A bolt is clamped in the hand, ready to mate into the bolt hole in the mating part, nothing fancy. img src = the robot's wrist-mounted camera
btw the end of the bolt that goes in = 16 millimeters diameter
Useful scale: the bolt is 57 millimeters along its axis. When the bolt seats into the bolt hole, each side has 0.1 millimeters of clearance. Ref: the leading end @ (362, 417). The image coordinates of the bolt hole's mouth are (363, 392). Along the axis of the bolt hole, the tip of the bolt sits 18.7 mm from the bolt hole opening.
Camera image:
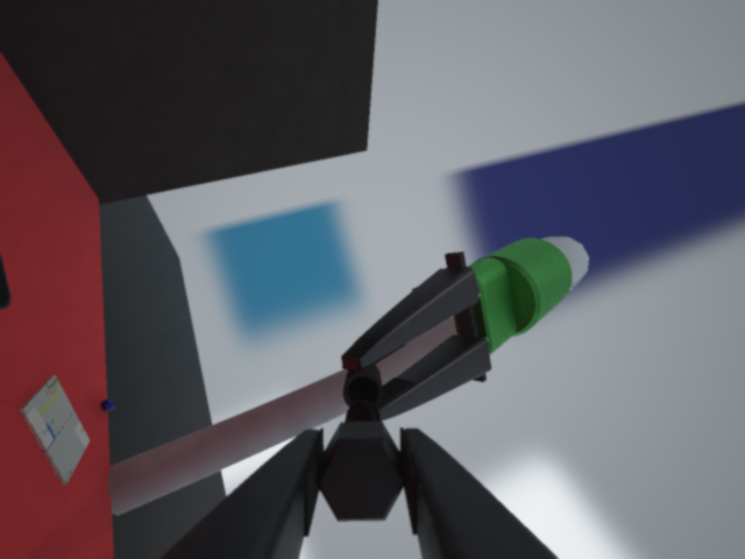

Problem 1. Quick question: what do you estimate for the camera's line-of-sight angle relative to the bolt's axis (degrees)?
19
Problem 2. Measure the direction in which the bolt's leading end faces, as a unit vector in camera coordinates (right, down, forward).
[-0.02, 0.03, 1.00]
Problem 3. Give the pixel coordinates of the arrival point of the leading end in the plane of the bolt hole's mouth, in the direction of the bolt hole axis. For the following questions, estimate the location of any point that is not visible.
(363, 404)
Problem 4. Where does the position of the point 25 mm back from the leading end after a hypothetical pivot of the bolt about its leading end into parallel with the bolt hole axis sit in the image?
(362, 439)
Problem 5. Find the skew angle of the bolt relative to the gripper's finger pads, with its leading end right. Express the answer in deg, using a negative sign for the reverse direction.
0
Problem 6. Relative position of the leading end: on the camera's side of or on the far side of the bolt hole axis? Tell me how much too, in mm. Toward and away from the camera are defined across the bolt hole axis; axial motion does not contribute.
5.9 mm to the far side
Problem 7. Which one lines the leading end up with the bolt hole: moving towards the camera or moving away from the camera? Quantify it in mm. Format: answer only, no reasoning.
5.9 mm towards
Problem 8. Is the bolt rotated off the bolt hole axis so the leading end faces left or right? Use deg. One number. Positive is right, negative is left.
0
